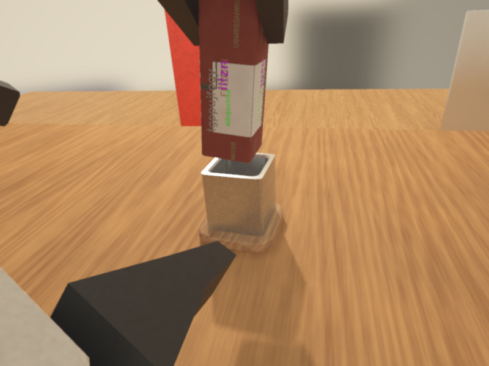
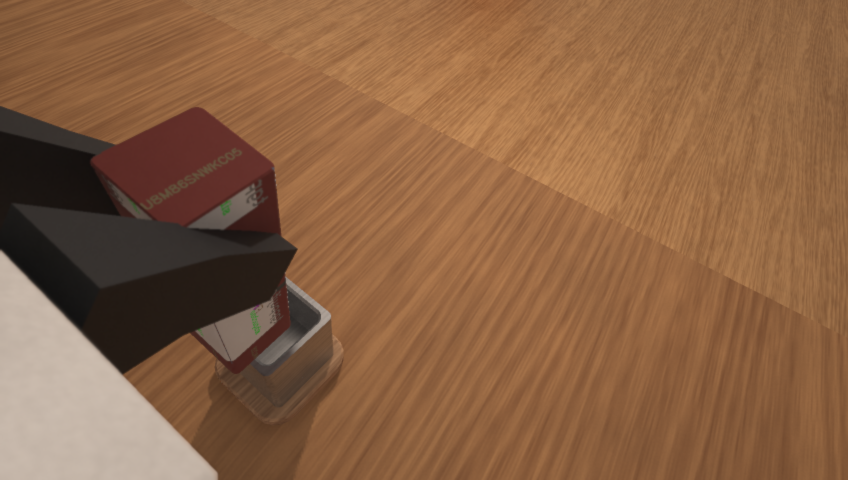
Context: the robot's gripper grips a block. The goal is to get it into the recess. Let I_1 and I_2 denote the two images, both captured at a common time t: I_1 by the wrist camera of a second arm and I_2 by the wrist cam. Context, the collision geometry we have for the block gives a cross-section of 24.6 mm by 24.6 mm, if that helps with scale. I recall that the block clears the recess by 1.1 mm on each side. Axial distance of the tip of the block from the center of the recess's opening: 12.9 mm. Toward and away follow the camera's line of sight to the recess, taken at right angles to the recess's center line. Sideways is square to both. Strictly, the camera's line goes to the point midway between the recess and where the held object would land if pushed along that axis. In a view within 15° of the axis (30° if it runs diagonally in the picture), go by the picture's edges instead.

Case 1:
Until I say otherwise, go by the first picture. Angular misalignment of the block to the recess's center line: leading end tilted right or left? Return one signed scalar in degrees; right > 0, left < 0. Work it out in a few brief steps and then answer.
Leading end at (232, 149)
50 mm back along its center line: (235, 42)
If it were straight, that would be at (225, 42)
The difference has a component of 10.5 px right
At about 2.32 px/mm, that's 10.5 / 2.32 = 4.5 mm
Its top leans asin(4.5 / 50) = 5° that way, so its leading end points left
=> -5
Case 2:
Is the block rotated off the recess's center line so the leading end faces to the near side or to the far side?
Far side
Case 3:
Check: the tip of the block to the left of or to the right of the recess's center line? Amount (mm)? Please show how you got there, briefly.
Leading end at (232, 149), recess at (239, 163)
Gap along the axis ≈ 12.9 mm
Pushed straight in, it lands at (234, 172)
Its miss has a component of 5.9 px left
Scale that way ≈ 1.87 px/mm
Offset = 5.9 / 1.87 = 3.2 mm
=> Left, 3.2 mm
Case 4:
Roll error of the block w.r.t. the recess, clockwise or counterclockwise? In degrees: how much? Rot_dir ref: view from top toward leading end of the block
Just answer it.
Counterclockwise, 1°
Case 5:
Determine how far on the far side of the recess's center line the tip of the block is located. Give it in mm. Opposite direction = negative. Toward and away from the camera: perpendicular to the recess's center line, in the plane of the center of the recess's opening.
-11.6
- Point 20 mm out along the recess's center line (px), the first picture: (237, 128)
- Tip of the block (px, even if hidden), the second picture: (240, 326)
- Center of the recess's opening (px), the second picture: (271, 319)
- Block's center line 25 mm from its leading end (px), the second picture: (229, 294)
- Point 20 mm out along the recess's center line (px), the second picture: (263, 292)
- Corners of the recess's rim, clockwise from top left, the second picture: (218, 321), (274, 277), (322, 316), (267, 366)
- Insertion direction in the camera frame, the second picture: [-0.13, 0.61, 0.78]
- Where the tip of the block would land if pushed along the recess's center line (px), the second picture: (247, 342)
